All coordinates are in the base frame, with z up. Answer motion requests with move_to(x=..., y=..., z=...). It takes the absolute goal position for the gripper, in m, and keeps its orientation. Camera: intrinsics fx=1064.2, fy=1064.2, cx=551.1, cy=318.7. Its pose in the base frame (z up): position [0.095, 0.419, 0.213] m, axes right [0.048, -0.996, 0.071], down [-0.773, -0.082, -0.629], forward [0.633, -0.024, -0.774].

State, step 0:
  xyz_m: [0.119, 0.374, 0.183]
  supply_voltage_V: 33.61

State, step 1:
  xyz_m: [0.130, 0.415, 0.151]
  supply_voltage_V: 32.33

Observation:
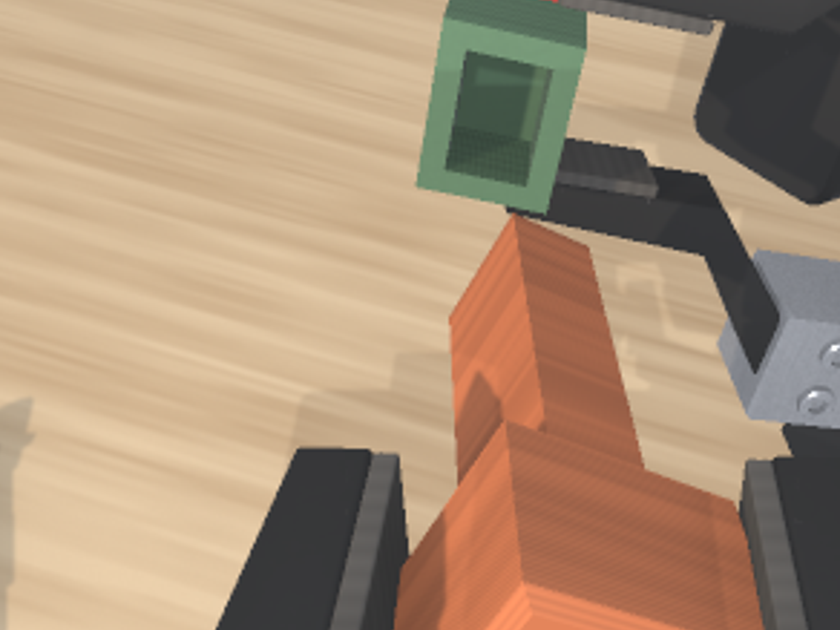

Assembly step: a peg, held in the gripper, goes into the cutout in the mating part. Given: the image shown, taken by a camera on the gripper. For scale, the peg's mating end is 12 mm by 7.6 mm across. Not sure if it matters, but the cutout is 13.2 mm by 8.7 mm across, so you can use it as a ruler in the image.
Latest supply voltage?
32.33 V

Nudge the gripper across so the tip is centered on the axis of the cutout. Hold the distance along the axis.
move_to(x=0.132, y=0.418, z=0.157)

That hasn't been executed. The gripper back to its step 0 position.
move_to(x=0.119, y=0.374, z=0.183)
